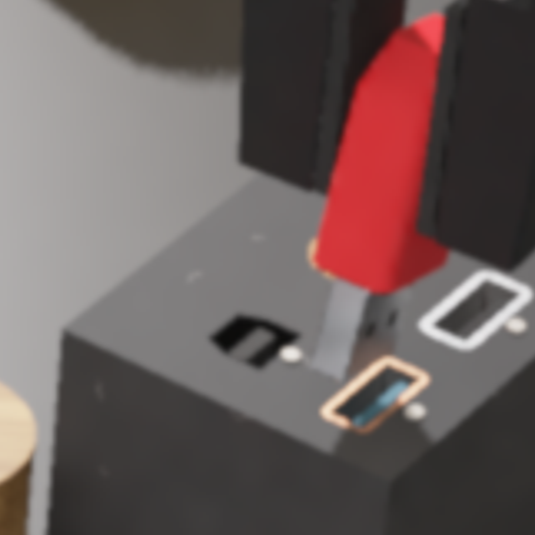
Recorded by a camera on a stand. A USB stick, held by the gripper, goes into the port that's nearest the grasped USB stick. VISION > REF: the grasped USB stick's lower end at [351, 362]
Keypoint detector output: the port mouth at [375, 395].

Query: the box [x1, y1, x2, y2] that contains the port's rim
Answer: [326, 361, 423, 429]

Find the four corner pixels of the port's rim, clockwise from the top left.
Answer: [326, 412], [387, 361], [423, 378], [363, 429]

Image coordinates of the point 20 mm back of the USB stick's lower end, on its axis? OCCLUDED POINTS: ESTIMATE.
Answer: [396, 200]

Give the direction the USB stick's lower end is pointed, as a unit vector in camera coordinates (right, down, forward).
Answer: [-0.17, 0.86, 0.49]

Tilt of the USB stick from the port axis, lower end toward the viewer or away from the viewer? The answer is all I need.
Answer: Toward

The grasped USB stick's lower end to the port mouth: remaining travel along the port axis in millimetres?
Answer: 4.5 mm

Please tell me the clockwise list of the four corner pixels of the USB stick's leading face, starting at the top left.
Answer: [308, 368], [359, 341], [393, 356], [343, 383]

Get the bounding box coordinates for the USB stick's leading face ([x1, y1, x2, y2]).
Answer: [308, 341, 393, 383]

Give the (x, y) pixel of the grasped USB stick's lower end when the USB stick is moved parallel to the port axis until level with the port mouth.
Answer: [347, 394]

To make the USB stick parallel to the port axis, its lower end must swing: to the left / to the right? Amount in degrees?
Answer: Right, 7 degrees

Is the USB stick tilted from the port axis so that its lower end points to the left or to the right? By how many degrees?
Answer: Left, 7 degrees

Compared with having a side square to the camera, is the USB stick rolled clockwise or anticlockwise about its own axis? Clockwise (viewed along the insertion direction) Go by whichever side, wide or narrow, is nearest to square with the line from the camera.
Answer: Clockwise

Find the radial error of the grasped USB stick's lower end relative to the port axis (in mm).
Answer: 3.1 mm
